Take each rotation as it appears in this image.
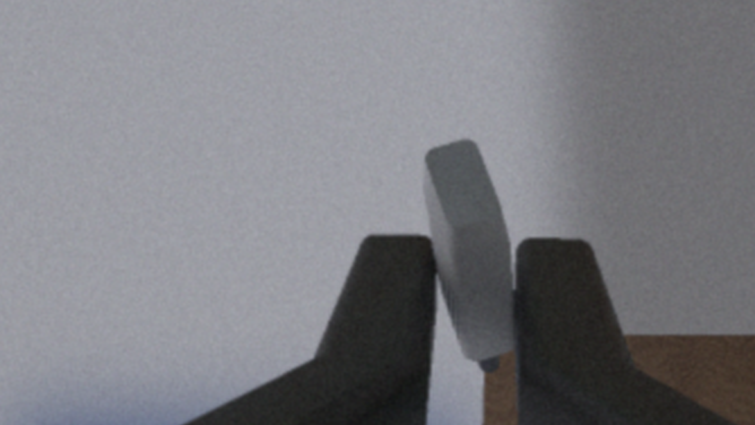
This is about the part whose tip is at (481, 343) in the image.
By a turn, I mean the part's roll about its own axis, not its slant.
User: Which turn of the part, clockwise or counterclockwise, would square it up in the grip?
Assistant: clockwise
